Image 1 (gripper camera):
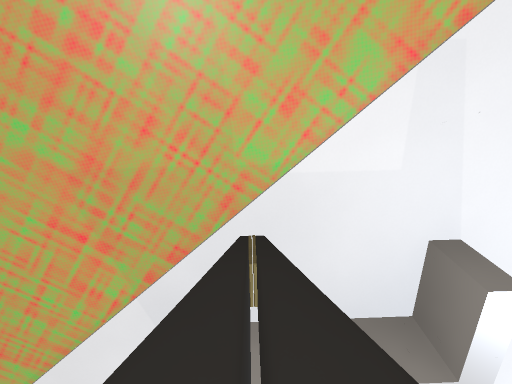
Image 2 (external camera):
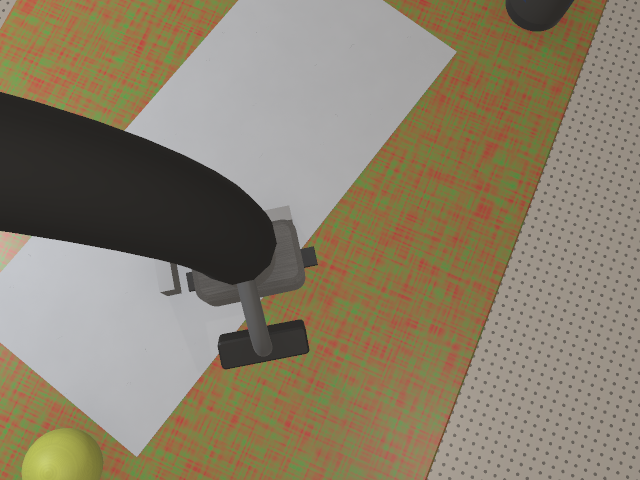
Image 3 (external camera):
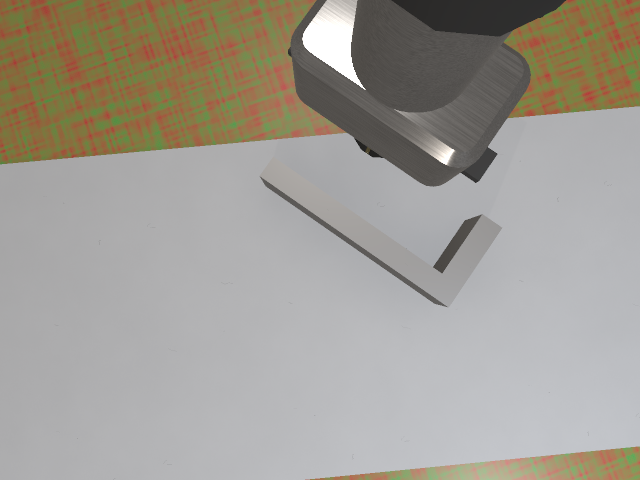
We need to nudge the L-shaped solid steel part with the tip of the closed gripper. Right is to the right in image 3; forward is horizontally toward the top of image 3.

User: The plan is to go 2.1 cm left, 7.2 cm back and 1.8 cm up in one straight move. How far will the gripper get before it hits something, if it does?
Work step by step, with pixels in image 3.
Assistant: Path of the gripper's tip: (374, 142) to (343, 255)
Height above the table: 1.4 cm to 3.2 cm
After 4.2 cm, a finger hits the L-shaped solid steel part at (360, 218).
Answer: About 4.2 cm
